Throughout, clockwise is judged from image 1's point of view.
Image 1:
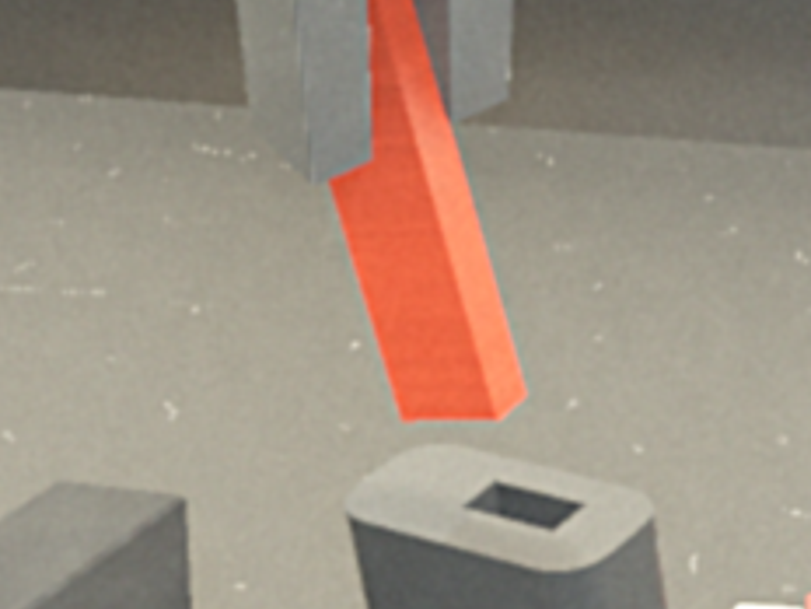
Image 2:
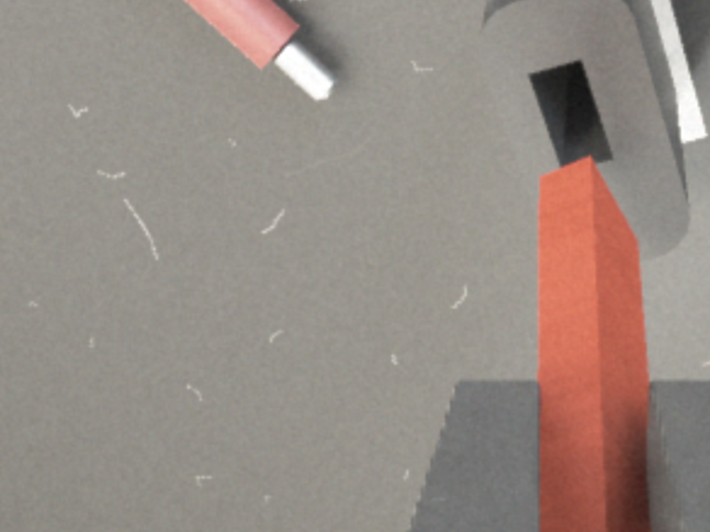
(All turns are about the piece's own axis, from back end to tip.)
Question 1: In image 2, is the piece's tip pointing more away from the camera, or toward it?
away
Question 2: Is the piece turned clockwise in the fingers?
no
